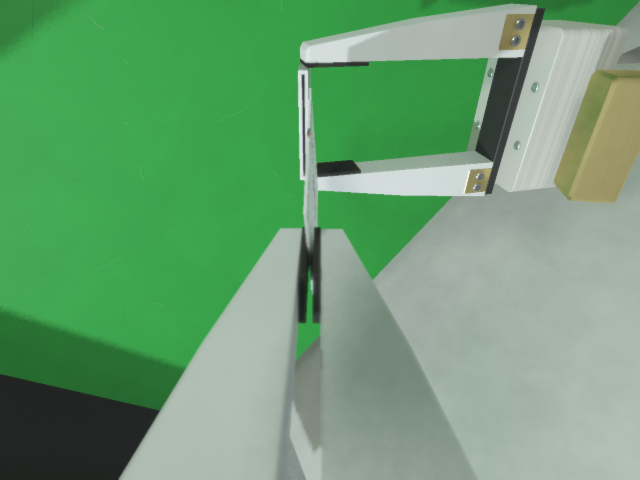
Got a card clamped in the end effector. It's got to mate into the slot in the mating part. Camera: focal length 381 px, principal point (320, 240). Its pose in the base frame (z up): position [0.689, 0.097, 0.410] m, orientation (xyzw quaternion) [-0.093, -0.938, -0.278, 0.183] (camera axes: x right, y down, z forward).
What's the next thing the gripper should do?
Swing the card's tail end 11° nearer to the camera, pivoting on its tip. Twist it 4° clockwise, as seen from its tail end. Move the card 5.7 mm to the left and 0.6 mm nearer to the camera. Then push it straight in.
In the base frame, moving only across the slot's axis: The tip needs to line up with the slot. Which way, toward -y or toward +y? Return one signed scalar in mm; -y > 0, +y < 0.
1.5
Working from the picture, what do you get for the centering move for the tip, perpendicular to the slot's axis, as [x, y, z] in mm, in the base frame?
[5.0, -1.5, -2.2]
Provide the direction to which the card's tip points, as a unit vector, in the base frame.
[-0.40, -0.19, -0.90]
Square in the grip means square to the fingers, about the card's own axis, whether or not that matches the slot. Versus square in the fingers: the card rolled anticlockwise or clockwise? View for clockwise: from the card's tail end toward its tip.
anticlockwise
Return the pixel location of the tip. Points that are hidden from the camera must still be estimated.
(314, 141)
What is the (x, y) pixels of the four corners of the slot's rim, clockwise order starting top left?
(301, 77), (304, 77), (305, 175), (303, 175)
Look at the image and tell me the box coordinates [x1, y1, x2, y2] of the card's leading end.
[309, 90, 317, 183]
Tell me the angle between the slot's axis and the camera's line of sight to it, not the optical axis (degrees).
18
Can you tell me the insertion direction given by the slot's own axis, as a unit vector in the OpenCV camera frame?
[0.00, -0.56, 0.83]
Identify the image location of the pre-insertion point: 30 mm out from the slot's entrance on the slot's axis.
(301, 150)
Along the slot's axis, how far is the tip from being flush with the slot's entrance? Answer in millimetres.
15.1 mm
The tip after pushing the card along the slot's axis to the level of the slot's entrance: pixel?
(314, 131)
